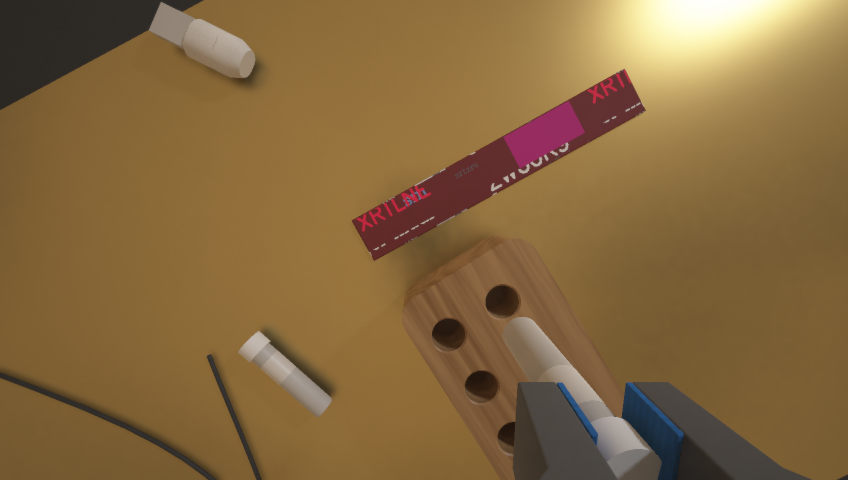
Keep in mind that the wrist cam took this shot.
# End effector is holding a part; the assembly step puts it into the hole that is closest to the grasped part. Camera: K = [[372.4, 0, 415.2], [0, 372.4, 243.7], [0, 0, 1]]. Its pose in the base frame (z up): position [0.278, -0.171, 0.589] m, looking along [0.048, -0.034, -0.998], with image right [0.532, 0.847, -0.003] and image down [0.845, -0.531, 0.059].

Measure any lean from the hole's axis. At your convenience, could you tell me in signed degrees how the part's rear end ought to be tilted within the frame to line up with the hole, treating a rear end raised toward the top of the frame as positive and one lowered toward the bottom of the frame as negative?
+14.3°
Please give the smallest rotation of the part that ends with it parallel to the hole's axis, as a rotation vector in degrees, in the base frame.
[-1, -16, 0]
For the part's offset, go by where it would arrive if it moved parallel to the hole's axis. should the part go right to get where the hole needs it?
yes
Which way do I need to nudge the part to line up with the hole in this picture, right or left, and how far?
Right, 4 mm
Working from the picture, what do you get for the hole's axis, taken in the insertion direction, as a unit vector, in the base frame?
[0.00, 0.00, -1.00]
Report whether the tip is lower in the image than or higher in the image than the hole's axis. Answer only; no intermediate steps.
lower
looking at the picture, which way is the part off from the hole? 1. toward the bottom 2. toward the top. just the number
1
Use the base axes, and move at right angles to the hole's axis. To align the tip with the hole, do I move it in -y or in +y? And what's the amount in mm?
+y, 4 mm
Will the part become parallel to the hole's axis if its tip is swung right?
yes
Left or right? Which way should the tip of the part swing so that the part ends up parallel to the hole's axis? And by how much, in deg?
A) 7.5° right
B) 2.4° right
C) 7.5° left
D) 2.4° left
A
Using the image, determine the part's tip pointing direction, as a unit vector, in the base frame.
[-0.28, 0.02, -0.96]
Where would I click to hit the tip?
(518, 331)
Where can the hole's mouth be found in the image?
(502, 302)
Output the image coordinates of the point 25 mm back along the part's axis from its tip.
(558, 385)
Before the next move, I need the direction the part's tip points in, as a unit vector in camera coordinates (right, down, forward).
[-0.13, -0.30, 0.94]
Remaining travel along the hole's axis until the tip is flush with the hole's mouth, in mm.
38 mm
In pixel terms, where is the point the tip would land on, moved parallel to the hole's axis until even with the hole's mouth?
(493, 304)
